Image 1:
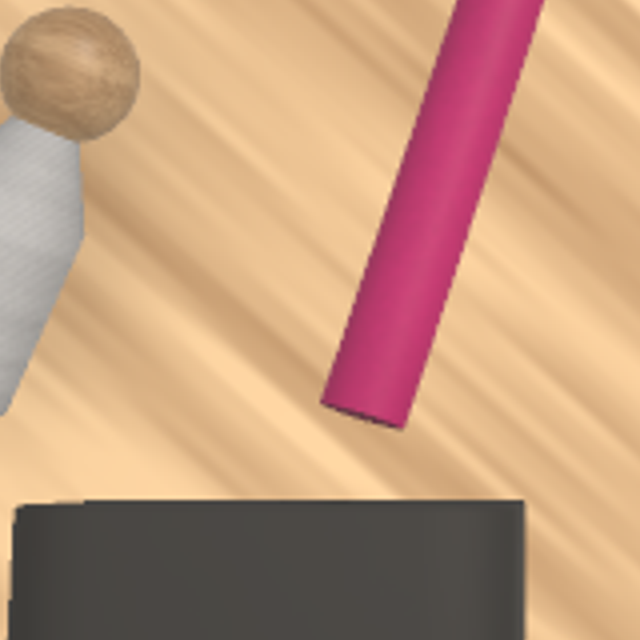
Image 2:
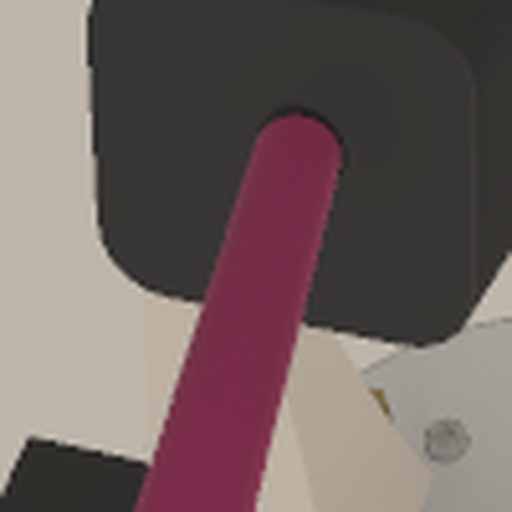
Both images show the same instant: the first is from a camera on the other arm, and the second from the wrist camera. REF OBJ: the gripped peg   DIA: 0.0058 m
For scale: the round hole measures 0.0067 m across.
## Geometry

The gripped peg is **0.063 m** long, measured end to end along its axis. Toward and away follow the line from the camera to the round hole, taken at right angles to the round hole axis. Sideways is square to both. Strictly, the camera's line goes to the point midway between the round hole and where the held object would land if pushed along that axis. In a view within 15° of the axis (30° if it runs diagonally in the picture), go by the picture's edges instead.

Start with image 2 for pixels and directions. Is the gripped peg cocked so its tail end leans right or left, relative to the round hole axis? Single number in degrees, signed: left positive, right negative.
-11
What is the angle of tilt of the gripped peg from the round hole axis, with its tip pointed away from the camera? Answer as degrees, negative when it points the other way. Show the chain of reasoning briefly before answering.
Tip at (297, 155)
30 mm back along its center line: (230, 390)
If it were straight, that would be at (80, 413)
The difference has a component of 96.0 px closer to the camera
At about 13.52 px/mm, that's 96.0 / 13.52 = 7.1 mm
Its tail end leans asin(7.1 / 30) = 14° that way, so its tip points farther from the camera
So: 14
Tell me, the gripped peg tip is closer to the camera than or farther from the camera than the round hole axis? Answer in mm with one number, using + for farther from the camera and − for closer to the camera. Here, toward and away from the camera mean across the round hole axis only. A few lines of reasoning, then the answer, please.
Image 2: tip at (297, 155), round hole at (301, 148)
Image 1: tip at (362, 416), round hole at (320, 502)
Let g be the gap along the axis, d the offset away from image 2's camera, and s the offset to the right in image 2
s ≈ 0.1 mm
In image 2 it looks 0.5 mm out along the axis: 0.61 g + 0.79 d = 0.5
In image 1 it looks 5.5 mm out along the axis: 1.0 g - 0.01 d - 0.01 s = 5.5
Solving: g = 5.5 mm, d = -3.6 mm
So: -3.6
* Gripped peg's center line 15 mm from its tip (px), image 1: (433, 202)
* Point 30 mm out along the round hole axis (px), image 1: (333, 39)
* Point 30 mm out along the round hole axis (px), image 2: (94, 392)
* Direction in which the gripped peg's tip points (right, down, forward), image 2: [0.00, -0.29, 0.96]
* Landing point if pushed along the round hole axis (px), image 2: (329, 117)
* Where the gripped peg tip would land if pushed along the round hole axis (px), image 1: (360, 501)
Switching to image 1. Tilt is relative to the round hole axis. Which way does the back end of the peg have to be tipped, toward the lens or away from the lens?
Toward the lens
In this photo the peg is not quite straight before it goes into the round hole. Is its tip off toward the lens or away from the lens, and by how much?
Toward the lens, 3°
